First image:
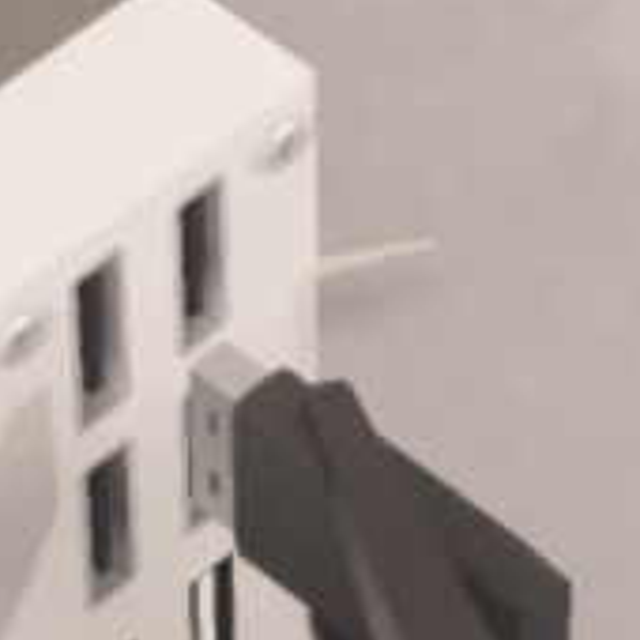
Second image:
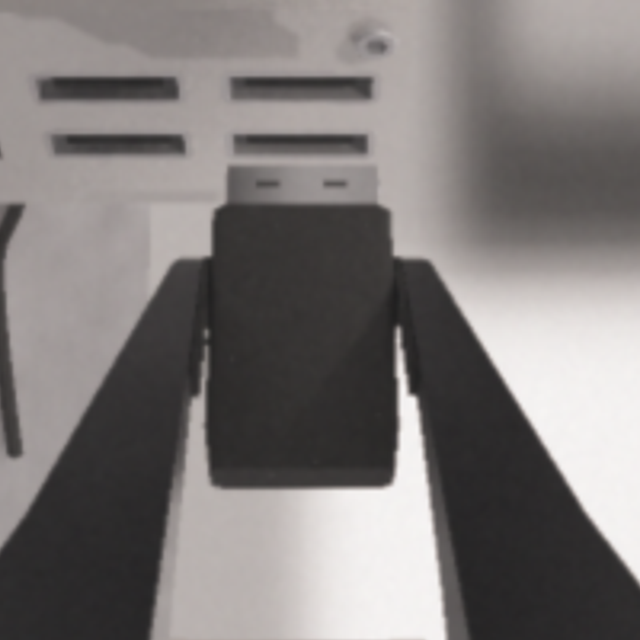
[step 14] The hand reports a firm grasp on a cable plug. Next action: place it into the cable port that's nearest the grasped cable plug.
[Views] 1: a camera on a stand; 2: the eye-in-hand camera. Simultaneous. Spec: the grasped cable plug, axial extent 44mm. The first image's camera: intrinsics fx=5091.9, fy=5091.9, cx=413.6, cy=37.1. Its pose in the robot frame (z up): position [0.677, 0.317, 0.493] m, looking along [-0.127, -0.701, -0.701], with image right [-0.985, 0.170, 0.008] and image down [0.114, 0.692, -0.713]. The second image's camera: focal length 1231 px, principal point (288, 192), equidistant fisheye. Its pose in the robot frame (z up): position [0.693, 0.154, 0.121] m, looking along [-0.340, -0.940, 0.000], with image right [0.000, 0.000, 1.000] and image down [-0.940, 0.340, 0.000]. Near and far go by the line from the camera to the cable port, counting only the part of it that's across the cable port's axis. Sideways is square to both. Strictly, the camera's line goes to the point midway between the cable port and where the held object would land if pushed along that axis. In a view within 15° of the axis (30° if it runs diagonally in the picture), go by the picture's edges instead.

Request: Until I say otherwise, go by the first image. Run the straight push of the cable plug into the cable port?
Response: Yes. It's lined up and straight, so guide it straight in.
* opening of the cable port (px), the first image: (99, 340)
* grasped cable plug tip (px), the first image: (207, 421)
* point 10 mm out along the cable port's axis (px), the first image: (171, 394)
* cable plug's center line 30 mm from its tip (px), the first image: (433, 590)
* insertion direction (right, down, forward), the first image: [-0.72, -0.49, 0.49]
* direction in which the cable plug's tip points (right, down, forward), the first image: [-0.72, -0.49, 0.48]
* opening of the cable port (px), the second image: (300, 87)
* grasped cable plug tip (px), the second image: (301, 174)
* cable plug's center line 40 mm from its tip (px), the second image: (302, 449)
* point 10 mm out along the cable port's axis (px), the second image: (301, 144)
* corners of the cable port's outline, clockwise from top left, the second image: (227, 75), (374, 76), (372, 99), (229, 99)
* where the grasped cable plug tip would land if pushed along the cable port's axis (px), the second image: (300, 87)
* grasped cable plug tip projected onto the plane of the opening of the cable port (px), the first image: (99, 340)
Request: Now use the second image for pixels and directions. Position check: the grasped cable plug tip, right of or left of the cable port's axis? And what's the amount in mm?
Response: 0.0 mm
